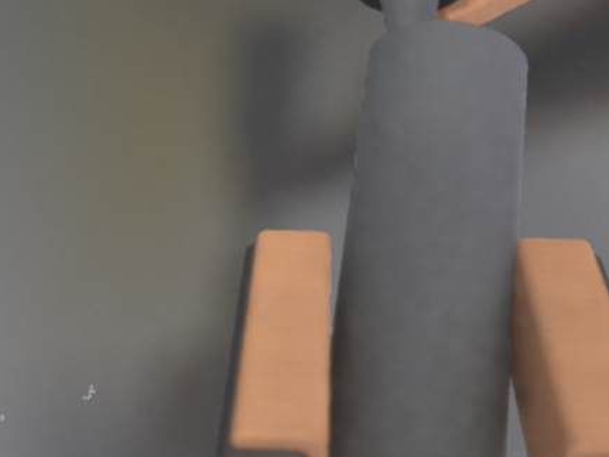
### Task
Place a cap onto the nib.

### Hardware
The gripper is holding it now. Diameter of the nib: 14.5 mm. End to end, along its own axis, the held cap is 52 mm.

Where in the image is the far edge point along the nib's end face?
[410, 65]
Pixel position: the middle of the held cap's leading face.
[447, 61]
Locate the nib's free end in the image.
[409, 57]
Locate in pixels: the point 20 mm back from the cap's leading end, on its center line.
[431, 224]
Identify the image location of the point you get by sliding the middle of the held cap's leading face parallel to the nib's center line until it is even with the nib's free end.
[446, 51]
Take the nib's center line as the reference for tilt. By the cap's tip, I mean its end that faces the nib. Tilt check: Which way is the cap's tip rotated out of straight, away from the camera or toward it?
The tip is rotated 5° away from the camera.
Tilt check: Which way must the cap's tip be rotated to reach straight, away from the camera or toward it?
The tip must be rotated 5° toward the camera.
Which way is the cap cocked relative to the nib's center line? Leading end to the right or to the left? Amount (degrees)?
6° right
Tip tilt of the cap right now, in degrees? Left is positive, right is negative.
-6°
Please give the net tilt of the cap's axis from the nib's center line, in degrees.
7
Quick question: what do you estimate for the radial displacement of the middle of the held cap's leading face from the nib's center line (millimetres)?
4.4
